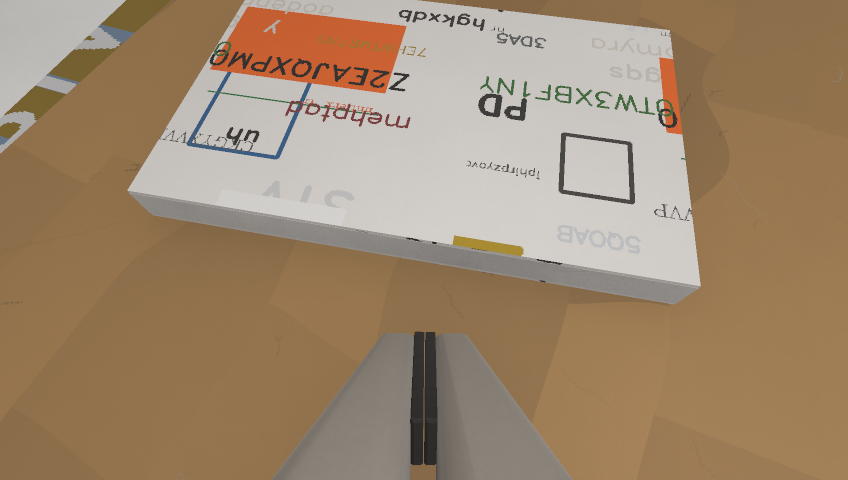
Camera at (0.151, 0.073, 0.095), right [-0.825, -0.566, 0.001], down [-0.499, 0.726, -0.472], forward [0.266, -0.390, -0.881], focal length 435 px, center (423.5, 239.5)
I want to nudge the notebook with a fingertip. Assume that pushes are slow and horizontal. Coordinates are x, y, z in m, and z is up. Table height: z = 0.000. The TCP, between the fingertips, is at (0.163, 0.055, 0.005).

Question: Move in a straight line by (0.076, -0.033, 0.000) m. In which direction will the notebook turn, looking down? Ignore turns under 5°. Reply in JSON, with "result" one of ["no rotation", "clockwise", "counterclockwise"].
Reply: {"result": "clockwise"}
